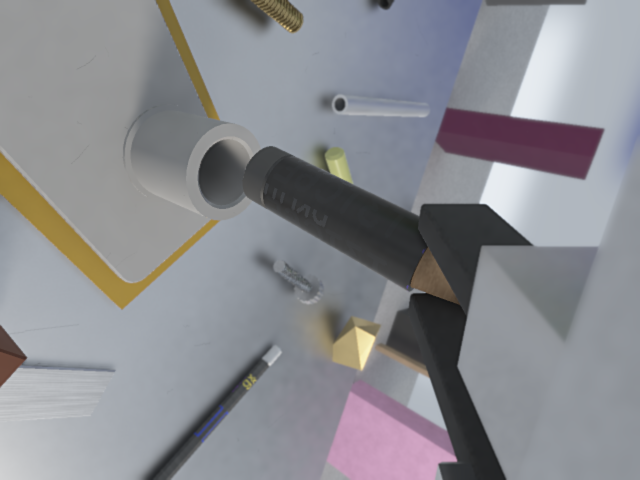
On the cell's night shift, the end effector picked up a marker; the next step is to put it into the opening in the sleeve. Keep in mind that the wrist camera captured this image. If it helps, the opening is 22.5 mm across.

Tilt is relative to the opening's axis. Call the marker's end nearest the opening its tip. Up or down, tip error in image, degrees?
Up 9°

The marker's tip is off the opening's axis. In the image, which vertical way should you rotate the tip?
Down

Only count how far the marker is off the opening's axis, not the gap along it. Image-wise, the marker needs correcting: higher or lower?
Lower

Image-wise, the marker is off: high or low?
High

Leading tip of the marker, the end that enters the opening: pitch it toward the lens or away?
Away

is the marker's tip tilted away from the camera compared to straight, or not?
no
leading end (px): x=262, y=172
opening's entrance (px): x=228, y=173
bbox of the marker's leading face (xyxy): [243, 148, 279, 196]
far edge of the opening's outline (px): x=251, y=180
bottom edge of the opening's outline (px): x=219, y=205
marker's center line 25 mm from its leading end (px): x=325, y=206

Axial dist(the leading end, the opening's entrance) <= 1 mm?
no
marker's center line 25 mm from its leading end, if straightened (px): x=326, y=192
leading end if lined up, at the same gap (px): x=259, y=184
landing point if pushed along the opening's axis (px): x=230, y=163
